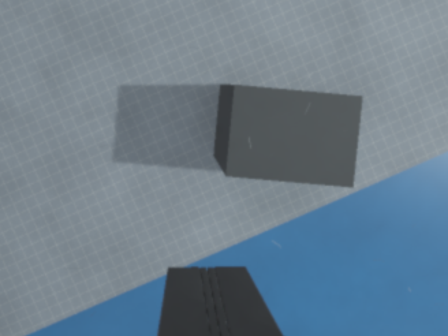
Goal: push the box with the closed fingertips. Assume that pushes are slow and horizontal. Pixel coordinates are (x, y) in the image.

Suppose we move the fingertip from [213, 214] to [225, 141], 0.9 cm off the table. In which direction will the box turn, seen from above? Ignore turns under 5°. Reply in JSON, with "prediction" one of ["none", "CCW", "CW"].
{"prediction": "CW"}
